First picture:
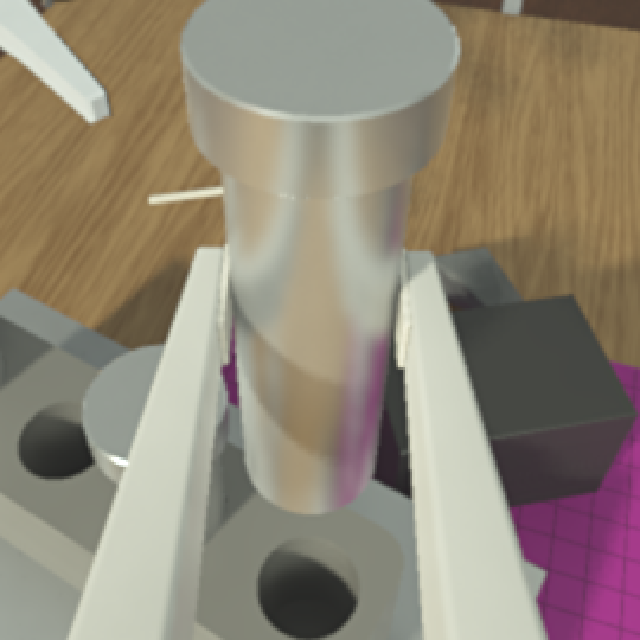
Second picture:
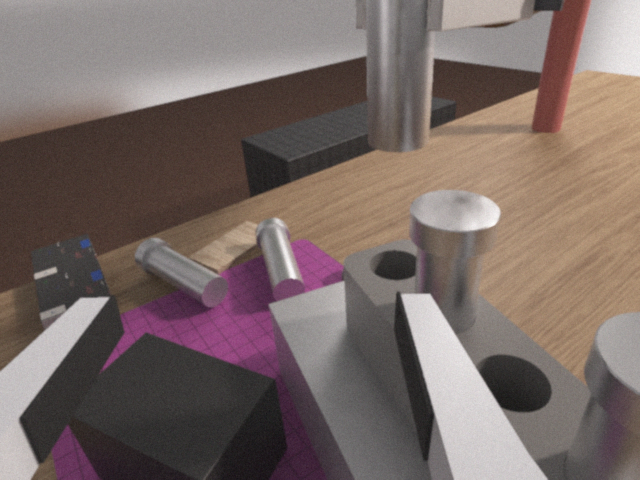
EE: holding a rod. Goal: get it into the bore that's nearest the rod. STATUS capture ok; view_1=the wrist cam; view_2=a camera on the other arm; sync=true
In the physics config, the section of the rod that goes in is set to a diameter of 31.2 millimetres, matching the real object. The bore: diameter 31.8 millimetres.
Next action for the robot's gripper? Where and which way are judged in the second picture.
It's lined up and straight, so slide it straight in.
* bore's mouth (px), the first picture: (308, 586)
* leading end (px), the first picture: (310, 452)
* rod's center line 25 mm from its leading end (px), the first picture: (311, 393)
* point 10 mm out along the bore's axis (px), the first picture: (308, 572)
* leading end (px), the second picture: (398, 141)
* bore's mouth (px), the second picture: (395, 264)
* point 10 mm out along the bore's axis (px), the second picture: (395, 251)
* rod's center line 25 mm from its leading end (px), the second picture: (399, 92)
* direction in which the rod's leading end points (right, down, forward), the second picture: [0.07, 0.84, 0.53]
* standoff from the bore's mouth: 79 mm
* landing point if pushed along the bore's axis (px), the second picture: (395, 264)
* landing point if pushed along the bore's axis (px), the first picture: (308, 585)

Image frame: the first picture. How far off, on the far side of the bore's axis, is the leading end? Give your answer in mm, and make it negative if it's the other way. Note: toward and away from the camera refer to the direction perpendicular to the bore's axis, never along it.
0
